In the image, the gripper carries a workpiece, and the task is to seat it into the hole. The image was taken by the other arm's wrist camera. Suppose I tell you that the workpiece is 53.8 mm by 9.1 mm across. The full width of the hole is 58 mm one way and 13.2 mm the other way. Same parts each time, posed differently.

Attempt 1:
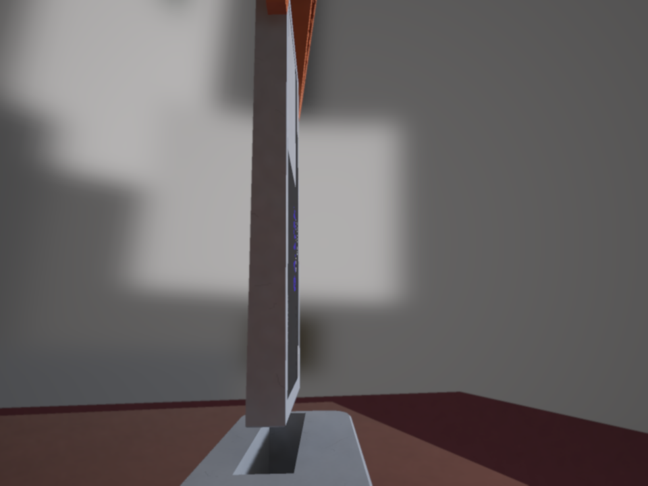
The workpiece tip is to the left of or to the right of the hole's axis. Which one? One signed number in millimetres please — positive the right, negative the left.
0

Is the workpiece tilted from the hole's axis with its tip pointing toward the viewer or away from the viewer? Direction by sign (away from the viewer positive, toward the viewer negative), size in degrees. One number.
0

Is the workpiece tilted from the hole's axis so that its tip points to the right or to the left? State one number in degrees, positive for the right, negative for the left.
0

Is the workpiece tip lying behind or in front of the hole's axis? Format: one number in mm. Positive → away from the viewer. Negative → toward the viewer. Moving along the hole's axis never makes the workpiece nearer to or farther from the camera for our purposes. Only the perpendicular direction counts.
0

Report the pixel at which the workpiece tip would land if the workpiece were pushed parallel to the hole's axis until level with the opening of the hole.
(278, 435)

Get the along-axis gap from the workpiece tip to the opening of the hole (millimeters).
9 mm

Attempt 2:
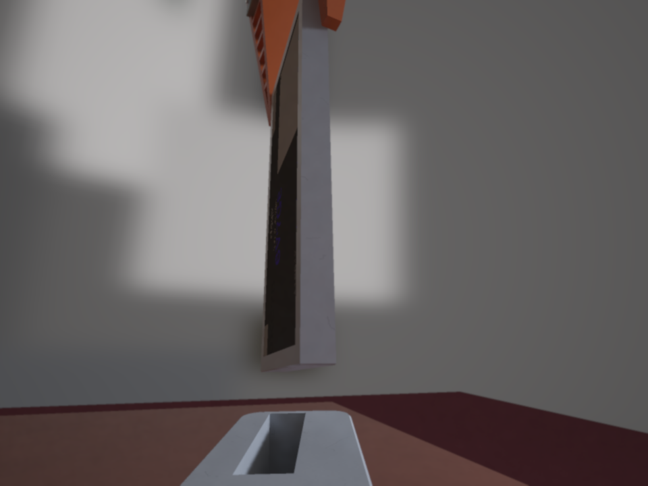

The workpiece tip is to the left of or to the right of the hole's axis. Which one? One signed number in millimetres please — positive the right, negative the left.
+4

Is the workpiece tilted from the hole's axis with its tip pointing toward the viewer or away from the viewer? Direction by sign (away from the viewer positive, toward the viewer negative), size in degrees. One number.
-8

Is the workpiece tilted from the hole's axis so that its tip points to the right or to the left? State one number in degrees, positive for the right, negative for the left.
-1

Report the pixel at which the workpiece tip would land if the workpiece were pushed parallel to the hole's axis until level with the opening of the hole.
(290, 435)

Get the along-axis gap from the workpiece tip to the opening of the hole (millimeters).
18 mm

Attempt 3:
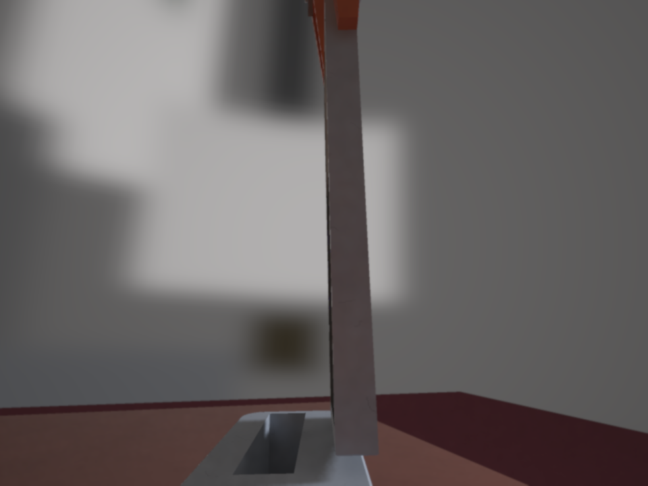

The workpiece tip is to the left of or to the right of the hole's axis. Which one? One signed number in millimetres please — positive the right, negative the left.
+20

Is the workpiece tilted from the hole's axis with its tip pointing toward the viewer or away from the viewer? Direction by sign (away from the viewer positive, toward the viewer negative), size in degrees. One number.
-3

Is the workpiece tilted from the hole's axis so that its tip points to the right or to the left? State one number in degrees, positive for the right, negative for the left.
0

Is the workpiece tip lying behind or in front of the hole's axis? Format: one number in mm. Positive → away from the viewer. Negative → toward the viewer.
-6

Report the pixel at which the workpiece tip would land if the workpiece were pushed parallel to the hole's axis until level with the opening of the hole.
(349, 439)

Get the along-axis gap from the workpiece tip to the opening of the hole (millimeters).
3 mm

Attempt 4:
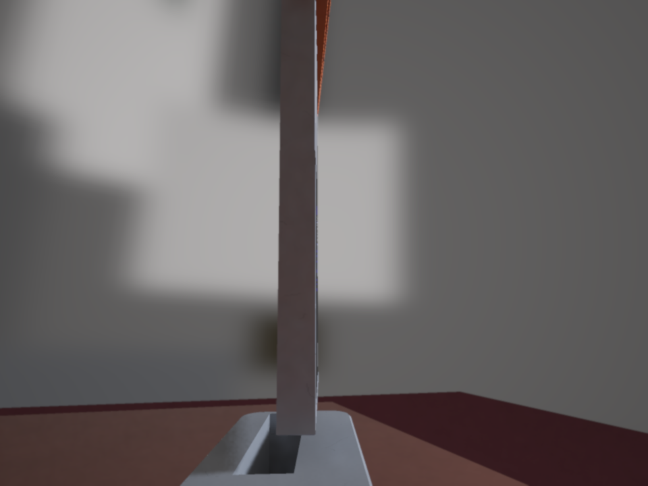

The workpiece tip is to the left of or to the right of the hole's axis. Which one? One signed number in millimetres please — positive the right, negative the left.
+7

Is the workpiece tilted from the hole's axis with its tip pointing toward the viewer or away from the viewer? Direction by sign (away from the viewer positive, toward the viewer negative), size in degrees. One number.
+4

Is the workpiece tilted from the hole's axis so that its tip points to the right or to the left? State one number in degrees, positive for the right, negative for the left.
0

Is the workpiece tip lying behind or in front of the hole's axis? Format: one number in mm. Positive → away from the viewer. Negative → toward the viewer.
+2

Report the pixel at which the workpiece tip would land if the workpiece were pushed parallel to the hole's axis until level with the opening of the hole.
(302, 433)

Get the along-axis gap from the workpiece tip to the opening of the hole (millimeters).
8 mm

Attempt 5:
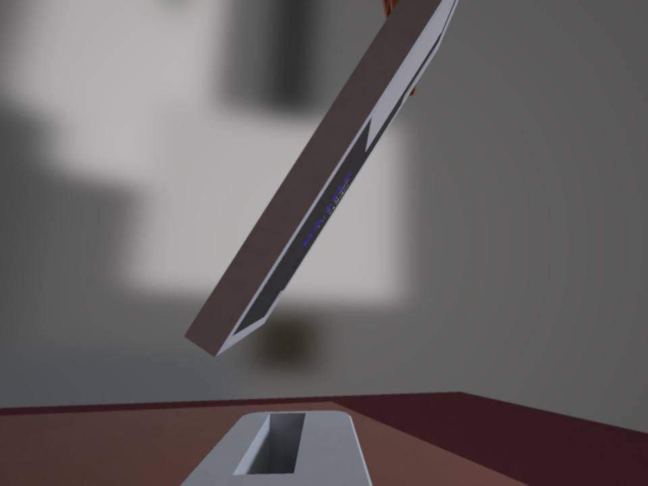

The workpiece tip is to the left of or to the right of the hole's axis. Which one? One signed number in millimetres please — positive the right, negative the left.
-14

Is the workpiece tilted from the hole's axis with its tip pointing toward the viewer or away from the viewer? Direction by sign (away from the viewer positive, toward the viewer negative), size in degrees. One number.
+17

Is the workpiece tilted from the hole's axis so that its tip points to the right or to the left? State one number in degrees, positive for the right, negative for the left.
-31

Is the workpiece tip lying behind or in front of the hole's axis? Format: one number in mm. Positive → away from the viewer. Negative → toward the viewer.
+3

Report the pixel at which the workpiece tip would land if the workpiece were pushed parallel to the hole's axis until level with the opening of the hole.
(229, 436)

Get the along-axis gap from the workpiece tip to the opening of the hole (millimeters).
30 mm

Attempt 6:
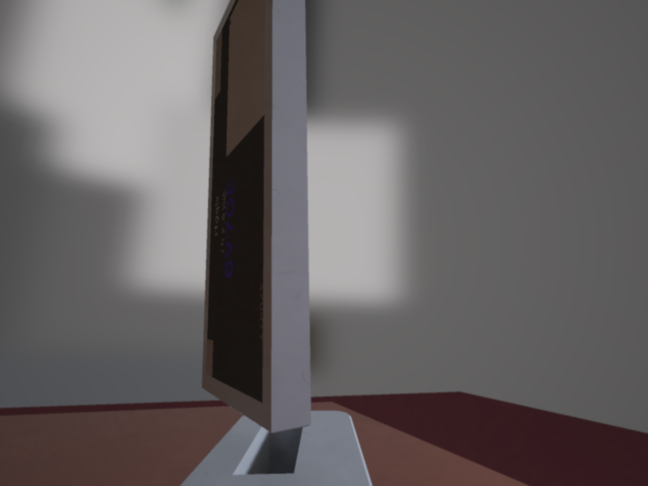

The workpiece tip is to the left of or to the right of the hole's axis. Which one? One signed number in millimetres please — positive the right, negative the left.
-9

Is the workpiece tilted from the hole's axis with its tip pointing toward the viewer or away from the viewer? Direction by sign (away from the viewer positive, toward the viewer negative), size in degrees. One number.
+3

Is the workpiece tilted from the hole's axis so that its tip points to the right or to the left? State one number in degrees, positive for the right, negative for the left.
+1

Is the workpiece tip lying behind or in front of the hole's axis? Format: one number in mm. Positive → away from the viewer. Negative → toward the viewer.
-11

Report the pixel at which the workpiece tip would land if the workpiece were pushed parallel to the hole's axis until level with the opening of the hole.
(244, 450)

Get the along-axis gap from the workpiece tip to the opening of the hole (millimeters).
11 mm

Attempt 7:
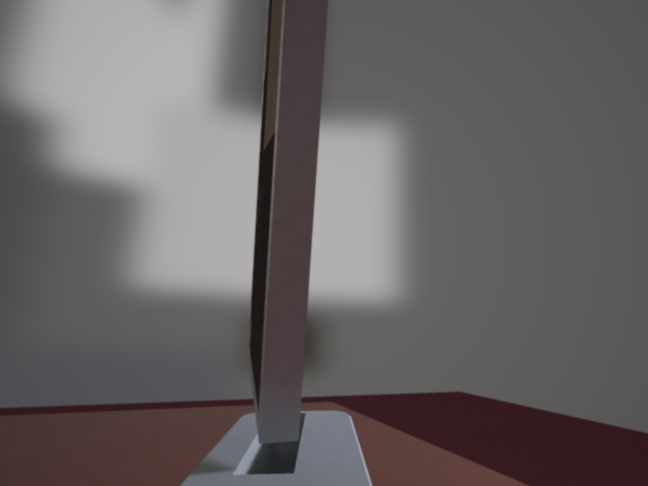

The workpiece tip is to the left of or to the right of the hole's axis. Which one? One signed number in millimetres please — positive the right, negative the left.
-3

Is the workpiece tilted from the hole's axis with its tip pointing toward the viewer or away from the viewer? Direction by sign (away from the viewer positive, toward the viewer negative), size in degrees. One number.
+17

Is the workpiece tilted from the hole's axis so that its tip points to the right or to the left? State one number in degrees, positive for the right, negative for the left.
-3

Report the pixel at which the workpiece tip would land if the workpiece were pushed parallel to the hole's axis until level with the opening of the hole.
(266, 436)

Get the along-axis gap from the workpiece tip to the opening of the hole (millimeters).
13 mm

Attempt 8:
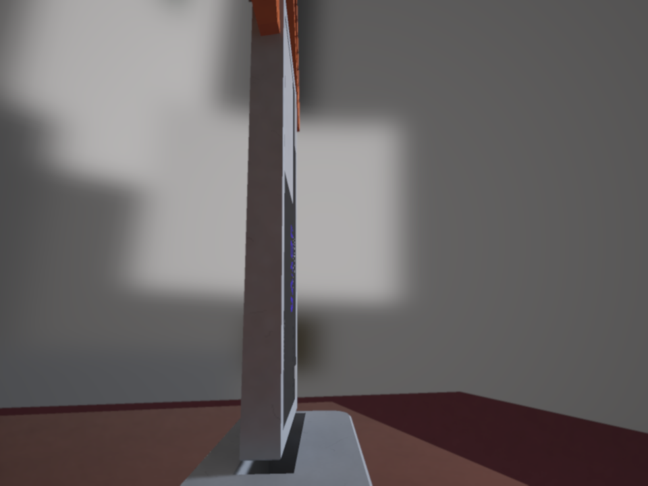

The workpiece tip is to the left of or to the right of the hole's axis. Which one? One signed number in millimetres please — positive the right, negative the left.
-1

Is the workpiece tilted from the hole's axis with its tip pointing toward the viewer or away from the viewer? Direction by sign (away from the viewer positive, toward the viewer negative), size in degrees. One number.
0

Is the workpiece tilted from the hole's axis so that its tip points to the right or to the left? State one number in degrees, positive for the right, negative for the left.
0

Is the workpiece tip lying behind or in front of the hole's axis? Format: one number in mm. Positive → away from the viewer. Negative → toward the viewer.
-1

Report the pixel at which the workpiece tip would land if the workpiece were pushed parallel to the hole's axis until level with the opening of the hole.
(275, 436)

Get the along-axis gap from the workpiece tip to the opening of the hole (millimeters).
2 mm
